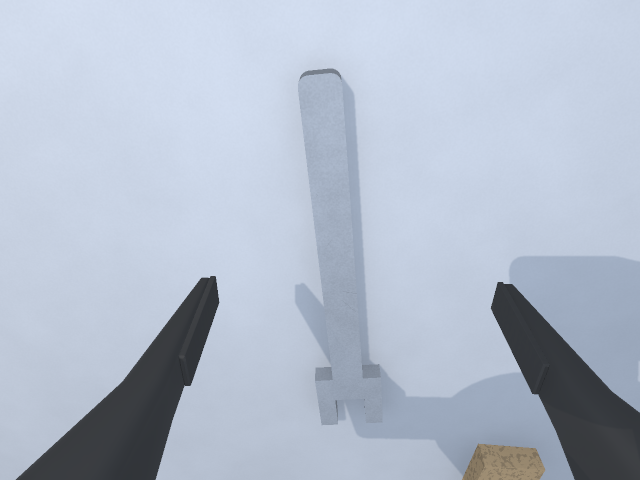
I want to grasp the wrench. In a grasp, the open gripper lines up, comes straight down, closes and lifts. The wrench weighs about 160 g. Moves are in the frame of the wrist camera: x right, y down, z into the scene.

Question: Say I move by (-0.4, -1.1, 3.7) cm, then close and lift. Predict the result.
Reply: It's held firmly, and lifts cleanly.
